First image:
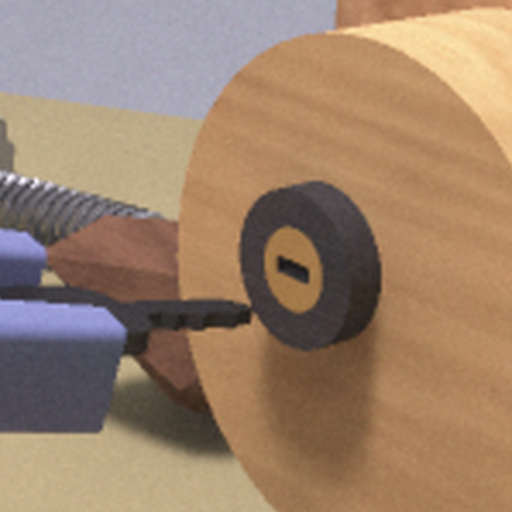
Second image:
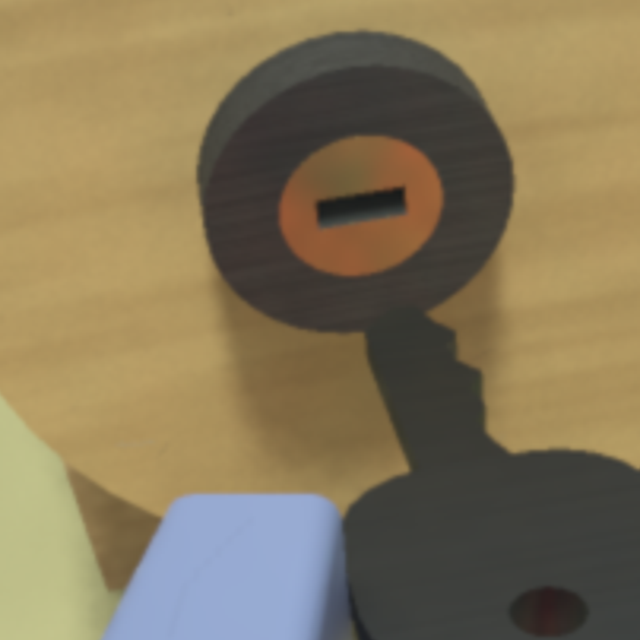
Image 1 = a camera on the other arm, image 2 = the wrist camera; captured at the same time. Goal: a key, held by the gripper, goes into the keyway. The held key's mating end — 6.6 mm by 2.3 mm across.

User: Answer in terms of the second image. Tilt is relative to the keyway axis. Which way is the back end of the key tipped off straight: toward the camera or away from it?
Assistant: The back end is tipped toward the camera.
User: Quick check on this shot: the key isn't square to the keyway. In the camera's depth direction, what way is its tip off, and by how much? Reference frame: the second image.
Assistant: Away from the camera, 11°
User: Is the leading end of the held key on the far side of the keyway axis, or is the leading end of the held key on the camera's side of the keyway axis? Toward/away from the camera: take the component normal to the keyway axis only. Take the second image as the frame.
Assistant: Far side
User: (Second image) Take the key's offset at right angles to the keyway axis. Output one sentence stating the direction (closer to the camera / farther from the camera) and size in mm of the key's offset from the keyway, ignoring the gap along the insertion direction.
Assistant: The key is 5 mm farther from the camera.
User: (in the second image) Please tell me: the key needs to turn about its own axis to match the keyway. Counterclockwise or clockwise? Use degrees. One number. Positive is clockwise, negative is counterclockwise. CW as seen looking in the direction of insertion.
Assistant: -2
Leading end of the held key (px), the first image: (247, 313)
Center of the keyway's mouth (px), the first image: (293, 269)
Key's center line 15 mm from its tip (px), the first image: (168, 316)
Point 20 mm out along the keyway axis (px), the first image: (185, 297)
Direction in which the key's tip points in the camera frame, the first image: [0.67, 0.05, 0.74]
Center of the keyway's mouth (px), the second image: (361, 207)
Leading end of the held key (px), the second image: (403, 321)
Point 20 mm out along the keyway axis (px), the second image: (414, 366)
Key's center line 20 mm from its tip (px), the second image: (467, 460)
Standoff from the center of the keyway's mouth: 9 mm
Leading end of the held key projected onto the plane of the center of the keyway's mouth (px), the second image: (379, 252)
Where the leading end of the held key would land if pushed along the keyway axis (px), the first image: (296, 300)
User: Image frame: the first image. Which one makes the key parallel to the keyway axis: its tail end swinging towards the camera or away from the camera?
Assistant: Away
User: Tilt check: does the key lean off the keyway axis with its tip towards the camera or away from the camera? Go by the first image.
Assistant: Away
